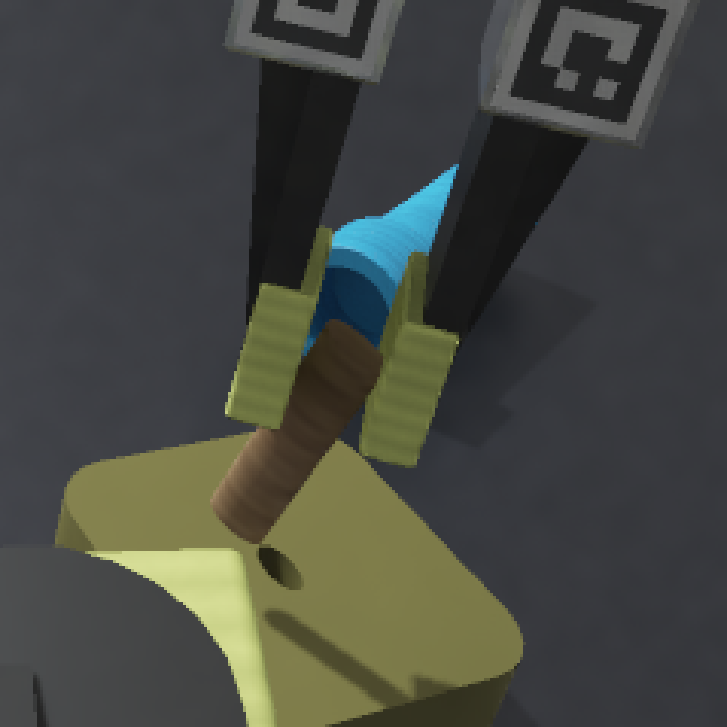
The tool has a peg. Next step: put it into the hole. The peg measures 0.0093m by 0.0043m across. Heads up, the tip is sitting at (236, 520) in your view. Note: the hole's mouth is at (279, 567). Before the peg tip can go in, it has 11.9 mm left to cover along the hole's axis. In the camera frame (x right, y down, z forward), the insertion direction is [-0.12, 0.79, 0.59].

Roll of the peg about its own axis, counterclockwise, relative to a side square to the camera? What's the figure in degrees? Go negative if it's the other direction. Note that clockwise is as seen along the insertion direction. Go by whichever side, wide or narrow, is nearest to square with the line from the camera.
-12

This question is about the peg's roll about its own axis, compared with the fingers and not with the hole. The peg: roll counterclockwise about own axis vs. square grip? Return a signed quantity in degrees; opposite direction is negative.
-27

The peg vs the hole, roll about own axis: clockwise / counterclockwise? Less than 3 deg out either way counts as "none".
counterclockwise

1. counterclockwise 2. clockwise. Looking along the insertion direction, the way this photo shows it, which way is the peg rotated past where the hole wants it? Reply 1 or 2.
1

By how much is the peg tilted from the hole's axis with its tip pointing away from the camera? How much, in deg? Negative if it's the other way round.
12

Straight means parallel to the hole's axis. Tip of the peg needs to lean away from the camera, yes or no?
No

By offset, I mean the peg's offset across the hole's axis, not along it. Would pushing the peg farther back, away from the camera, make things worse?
No

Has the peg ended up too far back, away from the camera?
No

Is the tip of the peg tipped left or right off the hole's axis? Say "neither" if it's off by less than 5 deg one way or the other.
left

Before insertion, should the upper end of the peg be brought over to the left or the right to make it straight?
left
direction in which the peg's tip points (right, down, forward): [-0.26, 0.59, 0.77]
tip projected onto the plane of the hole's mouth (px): (218, 583)
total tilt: 17 deg
